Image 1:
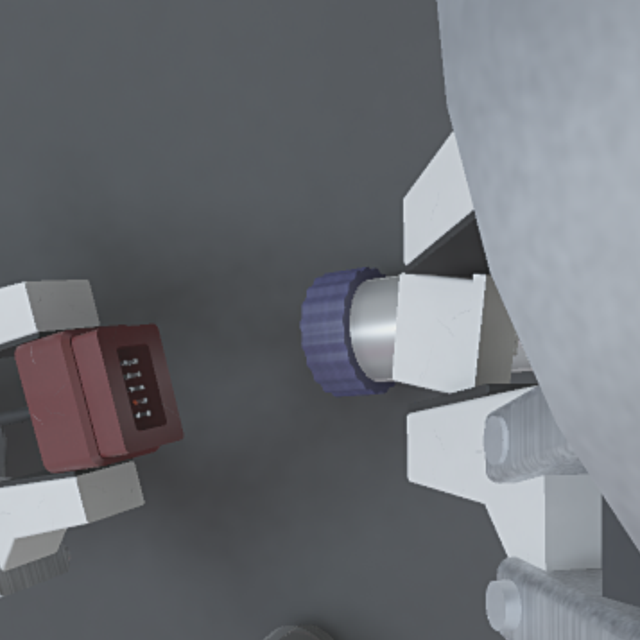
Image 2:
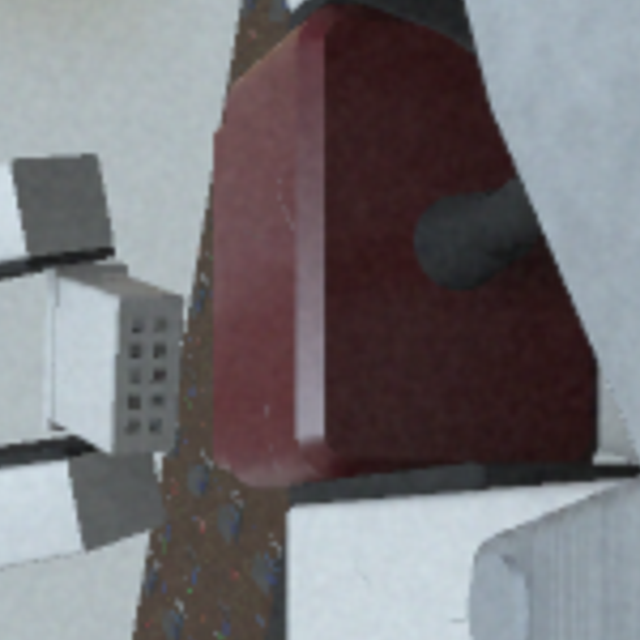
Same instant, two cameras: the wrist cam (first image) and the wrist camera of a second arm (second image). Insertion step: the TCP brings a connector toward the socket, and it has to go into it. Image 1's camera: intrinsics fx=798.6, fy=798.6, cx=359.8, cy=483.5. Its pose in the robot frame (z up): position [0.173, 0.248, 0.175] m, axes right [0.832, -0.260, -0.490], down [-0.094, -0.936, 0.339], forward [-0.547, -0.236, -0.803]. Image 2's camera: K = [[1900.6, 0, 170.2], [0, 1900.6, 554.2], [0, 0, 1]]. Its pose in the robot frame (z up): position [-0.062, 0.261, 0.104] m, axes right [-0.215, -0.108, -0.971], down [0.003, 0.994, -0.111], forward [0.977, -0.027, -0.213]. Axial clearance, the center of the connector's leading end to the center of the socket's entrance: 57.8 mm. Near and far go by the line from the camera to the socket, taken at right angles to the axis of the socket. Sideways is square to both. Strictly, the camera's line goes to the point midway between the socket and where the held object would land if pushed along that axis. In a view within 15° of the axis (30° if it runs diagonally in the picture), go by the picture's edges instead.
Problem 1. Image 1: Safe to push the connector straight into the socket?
Not yet. Tilt the connector's back end 16 degrees toward the top of the picture and 15 degrees further from the camera, pivoting on its leading end. Roll it 3 degrees anticlockwise, as seen from its back end. Shift the connector 1.7 mm nearer to the camera. Then guide it straight in.

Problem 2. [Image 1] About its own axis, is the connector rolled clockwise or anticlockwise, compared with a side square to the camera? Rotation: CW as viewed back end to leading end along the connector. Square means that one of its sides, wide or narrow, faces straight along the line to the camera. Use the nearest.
anticlockwise

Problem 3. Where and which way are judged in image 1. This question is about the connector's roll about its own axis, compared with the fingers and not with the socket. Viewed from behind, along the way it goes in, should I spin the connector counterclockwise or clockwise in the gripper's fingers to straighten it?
clockwise

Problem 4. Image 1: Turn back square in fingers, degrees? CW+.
+8°
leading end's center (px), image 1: (412, 326)
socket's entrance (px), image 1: (142, 386)
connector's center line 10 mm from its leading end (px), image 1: (464, 335)
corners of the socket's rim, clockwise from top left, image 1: (115, 347), (147, 343), (167, 424), (136, 432)
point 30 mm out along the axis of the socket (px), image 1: (262, 359)
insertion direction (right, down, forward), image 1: [-0.82, 0.08, 0.57]
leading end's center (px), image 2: (147, 376)
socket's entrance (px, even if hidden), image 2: (319, 300)
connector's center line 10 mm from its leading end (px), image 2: (103, 355)
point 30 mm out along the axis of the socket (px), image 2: (204, 348)
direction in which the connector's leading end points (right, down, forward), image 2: [0.45, 0.29, -0.84]
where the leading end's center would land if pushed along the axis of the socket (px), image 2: (344, 297)
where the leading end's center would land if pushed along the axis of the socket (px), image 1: (149, 387)

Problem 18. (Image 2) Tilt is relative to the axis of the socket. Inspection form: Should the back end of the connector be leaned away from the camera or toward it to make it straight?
The back end should be leaned 7° away from the camera.

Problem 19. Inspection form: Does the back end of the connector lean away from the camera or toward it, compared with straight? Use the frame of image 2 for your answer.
The back end leans 7° toward the camera.
